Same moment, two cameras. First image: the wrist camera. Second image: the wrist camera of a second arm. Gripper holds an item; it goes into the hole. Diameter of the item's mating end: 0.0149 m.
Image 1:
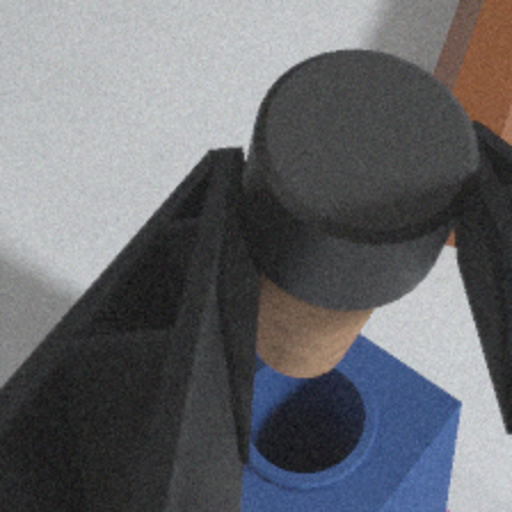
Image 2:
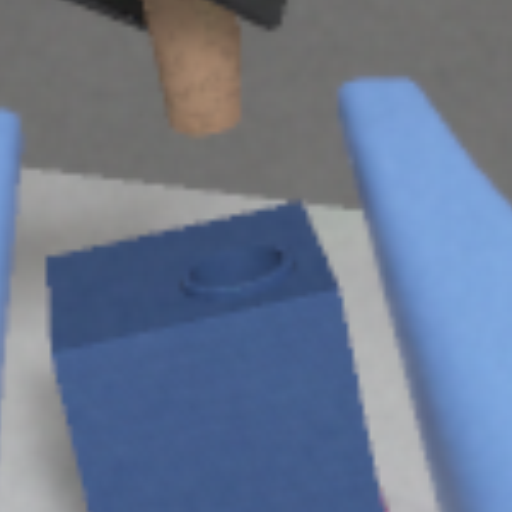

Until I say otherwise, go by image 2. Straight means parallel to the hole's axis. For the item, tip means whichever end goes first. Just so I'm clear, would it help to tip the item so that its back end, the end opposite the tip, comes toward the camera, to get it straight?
No
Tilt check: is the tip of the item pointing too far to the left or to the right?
left
